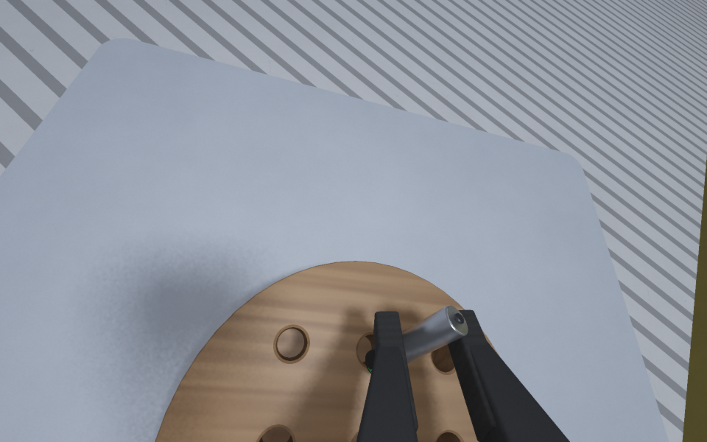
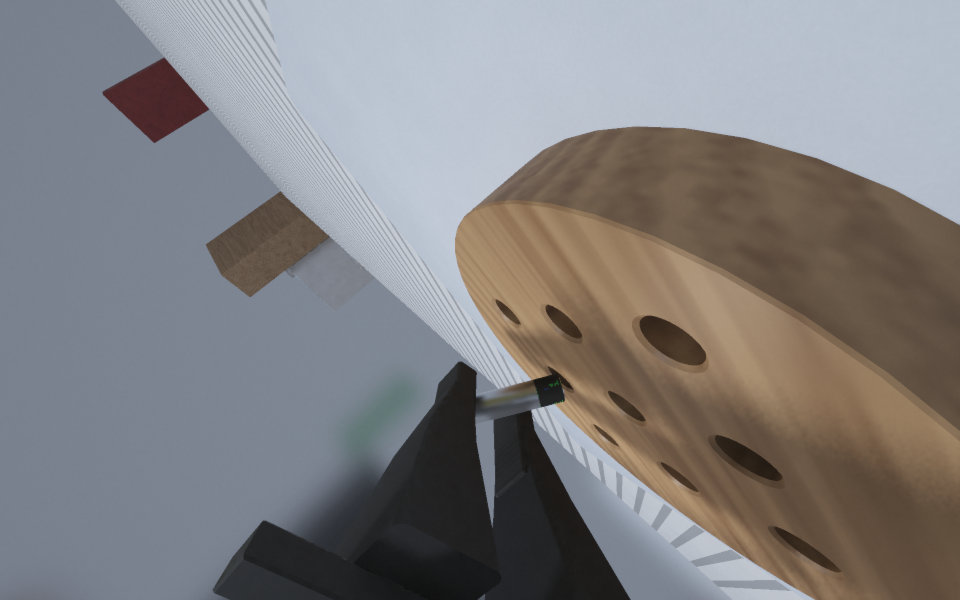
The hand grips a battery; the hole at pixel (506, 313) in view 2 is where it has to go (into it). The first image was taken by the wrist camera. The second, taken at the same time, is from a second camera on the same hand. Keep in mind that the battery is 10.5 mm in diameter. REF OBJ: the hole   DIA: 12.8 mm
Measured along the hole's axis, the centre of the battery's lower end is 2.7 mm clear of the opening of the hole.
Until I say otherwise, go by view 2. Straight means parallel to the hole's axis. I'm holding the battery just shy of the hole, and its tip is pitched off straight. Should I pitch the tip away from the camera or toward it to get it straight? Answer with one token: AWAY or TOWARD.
AWAY

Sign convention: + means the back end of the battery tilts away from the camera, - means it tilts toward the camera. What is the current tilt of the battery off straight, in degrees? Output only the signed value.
+11

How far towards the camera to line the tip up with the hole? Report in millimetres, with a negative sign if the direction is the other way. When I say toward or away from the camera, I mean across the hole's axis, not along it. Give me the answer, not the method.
12.1

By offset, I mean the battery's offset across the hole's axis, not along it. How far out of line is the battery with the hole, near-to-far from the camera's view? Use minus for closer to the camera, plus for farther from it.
+12.1 mm

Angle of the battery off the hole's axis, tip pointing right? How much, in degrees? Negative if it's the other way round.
31

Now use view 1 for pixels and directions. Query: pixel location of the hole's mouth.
(445, 356)

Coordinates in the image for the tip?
(374, 363)

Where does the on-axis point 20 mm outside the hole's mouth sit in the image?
(472, 359)

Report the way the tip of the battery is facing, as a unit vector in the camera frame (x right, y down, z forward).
[-0.59, 0.61, 0.53]

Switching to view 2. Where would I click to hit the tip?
(561, 387)

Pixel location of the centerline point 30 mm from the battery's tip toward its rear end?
(483, 407)

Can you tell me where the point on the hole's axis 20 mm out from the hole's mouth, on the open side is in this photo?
(466, 352)

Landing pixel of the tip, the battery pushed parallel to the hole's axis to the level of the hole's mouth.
(565, 382)

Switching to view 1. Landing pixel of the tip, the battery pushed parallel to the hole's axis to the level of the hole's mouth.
(372, 362)

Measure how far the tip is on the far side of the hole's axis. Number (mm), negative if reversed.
-34.0

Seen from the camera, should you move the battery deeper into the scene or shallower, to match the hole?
Deeper
